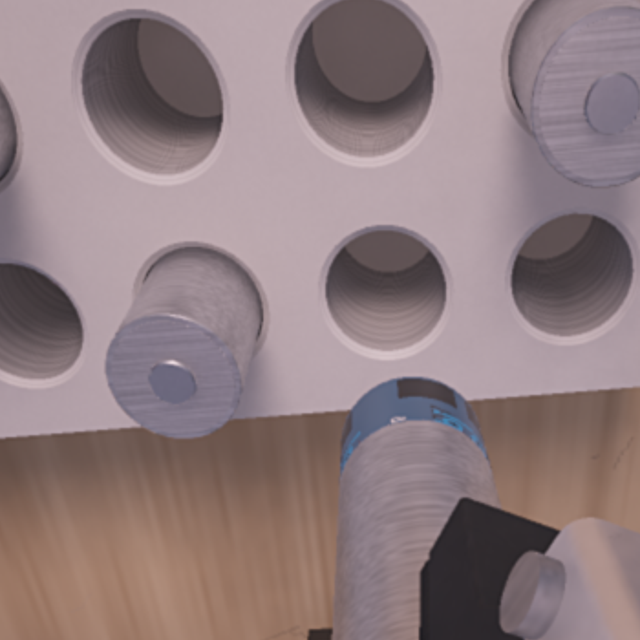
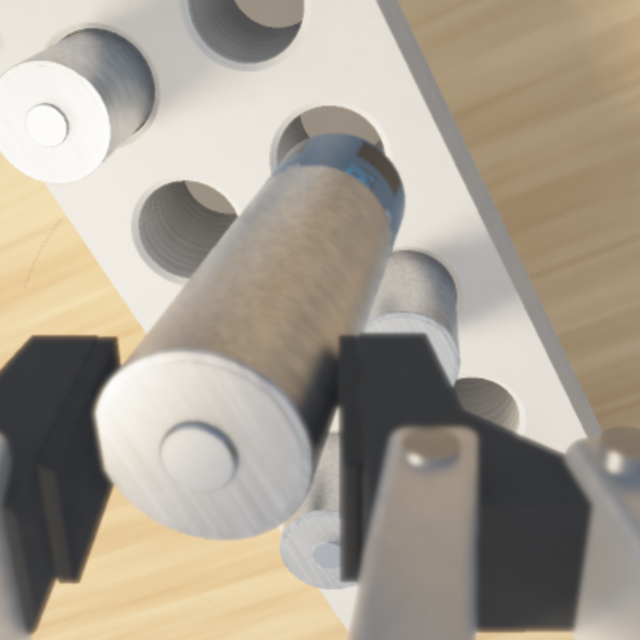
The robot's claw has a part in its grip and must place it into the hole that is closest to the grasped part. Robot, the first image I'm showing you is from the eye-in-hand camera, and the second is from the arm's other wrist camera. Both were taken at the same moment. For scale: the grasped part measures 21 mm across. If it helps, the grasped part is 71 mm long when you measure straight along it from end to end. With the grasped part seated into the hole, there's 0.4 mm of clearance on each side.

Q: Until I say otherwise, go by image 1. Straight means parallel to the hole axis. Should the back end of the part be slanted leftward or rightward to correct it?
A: It should be slanted leftward.
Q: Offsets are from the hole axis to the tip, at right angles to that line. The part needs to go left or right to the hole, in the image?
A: Left
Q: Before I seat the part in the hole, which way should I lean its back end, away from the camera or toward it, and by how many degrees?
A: Away from the camera, by 6 degrees.
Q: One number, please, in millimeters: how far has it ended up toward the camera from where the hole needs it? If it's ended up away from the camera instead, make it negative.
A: -6.8 mm
